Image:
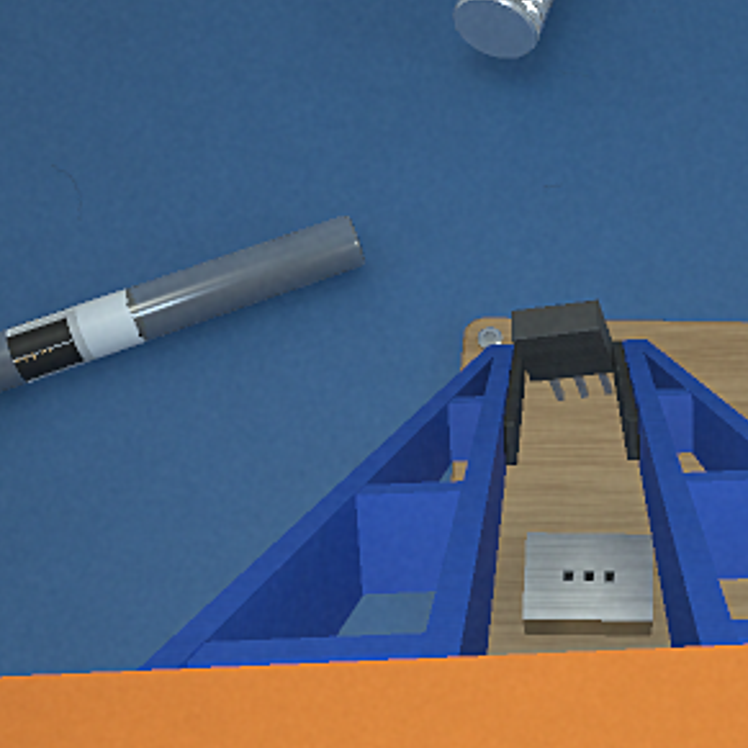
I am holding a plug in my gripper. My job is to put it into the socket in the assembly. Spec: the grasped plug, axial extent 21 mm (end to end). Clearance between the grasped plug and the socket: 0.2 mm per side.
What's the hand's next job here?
Swing the plug's top 11° to the right and 3° nearer to the camera, pivoting on its tip. Twist it 3° clockwise, as seen from its top. Shift the plug 0.5 mm to the right and 12.5 mm nearer to the camera. Then push it straight in.
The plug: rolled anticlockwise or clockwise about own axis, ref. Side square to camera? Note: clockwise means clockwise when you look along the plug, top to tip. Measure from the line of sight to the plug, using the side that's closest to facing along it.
clockwise
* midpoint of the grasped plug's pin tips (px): [585, 394]
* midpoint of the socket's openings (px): [588, 575]
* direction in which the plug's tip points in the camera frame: [0.17, 0.55, 0.82]
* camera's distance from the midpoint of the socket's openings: 20.8 cm
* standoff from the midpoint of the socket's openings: 45.4 mm
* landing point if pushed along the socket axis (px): [585, 505]
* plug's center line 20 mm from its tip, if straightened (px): [584, 327]
